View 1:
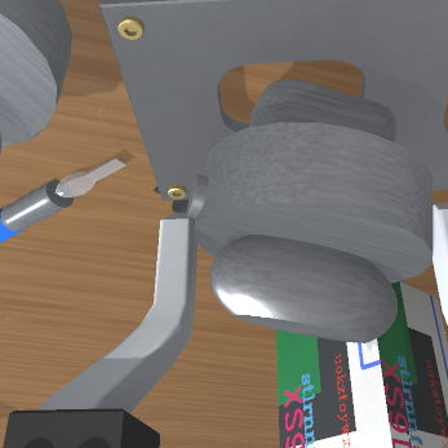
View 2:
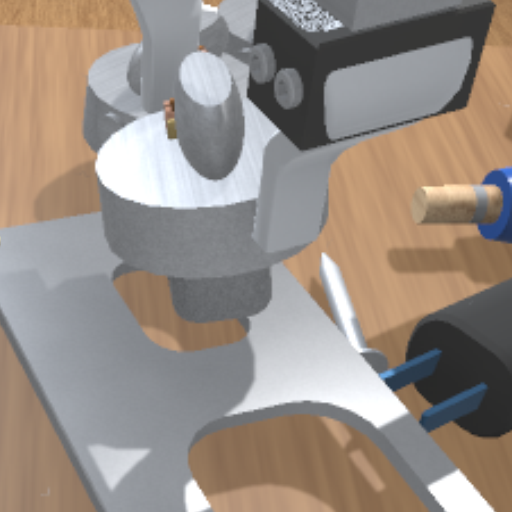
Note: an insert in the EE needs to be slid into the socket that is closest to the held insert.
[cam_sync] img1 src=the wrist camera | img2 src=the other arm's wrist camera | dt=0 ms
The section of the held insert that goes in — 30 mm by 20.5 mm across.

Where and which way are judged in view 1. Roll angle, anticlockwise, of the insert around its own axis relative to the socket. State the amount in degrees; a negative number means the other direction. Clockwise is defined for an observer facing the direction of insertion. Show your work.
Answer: Across its tip, its midline runs from (260, 97) to (381, 129)
Matched to the socket, that would run from (258, 108) to (388, 119)
So it's rolled about 20° clockwise
Answer: -20
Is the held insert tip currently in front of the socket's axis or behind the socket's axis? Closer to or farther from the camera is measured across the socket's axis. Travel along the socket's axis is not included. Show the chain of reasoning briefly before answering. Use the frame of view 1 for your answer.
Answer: View 1: tip at (322, 113), socket at (291, 100)
View 2: tip at (216, 283), socket at (179, 299)
Let g be the gap along the axis, d the offset away from view 1's camera, and s the offset to the right in view 1
s ≈ 6.8 mm
In view 1 it looks 3.4 mm out along the axis: 0.73 g + 0.69 d - 0.02 s = 3.4
In view 2 it looks 4.9 mm out along the axis: 0.8 g - 0.36 d - 0.49 s = 4.9
Solving: g = 8.5 mm, d = -3.9 mm
Answer: in front
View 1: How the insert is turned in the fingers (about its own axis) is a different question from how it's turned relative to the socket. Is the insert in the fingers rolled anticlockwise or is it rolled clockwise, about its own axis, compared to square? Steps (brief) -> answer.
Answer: Across its tip, its midline runs from (260, 97) to (381, 129)
Square in the fingers, that would run from (258, 108) to (388, 119)
So it's rolled about 19° clockwise
Answer: clockwise
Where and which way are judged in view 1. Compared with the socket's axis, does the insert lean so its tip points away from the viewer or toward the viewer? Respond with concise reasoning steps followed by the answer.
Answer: If it were straight, the insert would be seen about 48° from end-on
It's seen about 58° from end-on
Its rear end leans 58 - 48 = 10° away from the viewer, so its tip points toward the viewer
Answer: toward
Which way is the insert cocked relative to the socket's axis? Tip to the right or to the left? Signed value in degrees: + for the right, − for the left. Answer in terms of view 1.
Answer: +10
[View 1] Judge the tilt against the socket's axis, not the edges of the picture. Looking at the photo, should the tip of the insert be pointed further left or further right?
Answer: It should be pointed further left.
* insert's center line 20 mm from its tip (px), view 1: (314, 196)
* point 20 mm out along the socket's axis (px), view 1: (295, 168)
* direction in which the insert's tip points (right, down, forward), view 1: [0.14, -0.87, 0.47]
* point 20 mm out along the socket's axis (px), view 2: (194, 226)
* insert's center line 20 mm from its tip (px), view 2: (212, 201)
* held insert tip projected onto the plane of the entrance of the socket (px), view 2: (209, 313)
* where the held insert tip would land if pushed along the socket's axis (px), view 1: (319, 86)
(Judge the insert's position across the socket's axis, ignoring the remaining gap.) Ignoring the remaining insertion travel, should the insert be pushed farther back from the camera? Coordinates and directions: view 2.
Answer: Yes.
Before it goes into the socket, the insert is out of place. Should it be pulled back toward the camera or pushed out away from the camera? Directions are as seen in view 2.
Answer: Pushed out
